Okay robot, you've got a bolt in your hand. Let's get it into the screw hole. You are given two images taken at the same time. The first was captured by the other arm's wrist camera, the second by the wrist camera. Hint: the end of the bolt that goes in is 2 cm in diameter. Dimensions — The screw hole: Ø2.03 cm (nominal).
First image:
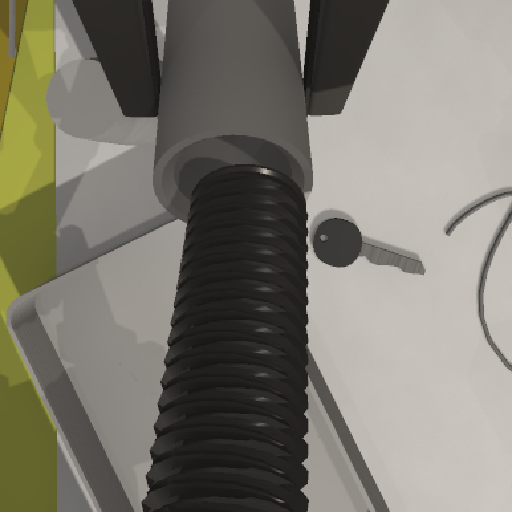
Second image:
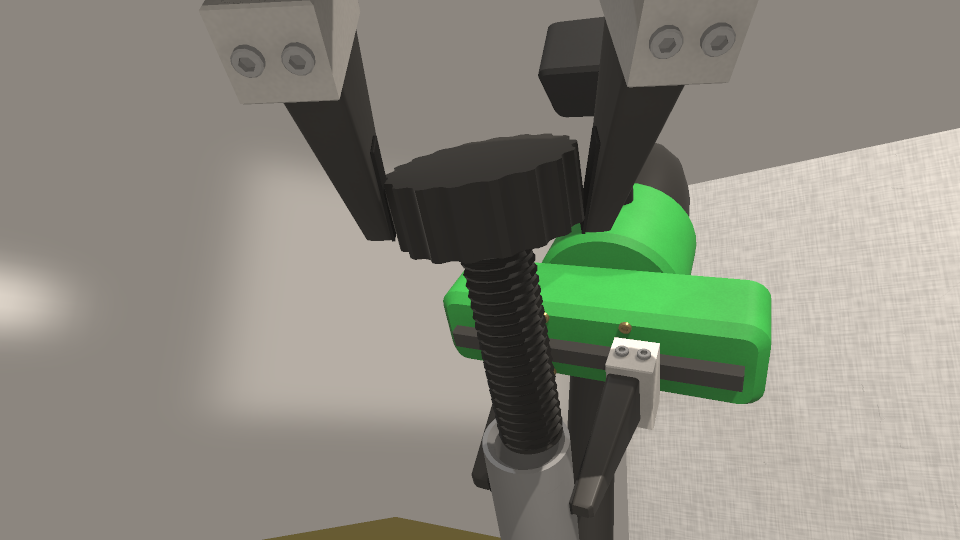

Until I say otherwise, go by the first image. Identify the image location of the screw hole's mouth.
(232, 184)

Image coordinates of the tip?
(248, 202)

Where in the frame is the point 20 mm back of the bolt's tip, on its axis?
(240, 302)

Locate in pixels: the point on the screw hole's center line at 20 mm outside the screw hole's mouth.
(233, 285)

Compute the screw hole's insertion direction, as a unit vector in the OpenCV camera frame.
[0.00, -0.74, 0.68]

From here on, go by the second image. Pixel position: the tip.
(531, 433)

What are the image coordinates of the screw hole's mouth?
(525, 438)

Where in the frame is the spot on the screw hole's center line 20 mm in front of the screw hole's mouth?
(518, 389)

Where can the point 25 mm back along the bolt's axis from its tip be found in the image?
(518, 364)

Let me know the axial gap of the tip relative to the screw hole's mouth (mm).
4

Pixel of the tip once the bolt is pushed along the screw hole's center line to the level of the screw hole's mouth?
(532, 441)

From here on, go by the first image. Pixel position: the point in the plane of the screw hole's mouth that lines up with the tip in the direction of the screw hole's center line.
(248, 186)

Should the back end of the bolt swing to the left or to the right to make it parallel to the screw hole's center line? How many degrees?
5° right

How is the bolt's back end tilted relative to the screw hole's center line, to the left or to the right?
left

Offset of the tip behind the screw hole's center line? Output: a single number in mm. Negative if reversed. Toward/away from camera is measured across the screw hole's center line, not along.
+1

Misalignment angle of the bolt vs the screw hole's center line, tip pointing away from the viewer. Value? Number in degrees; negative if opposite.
+4

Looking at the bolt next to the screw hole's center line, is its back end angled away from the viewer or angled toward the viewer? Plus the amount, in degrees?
4° toward
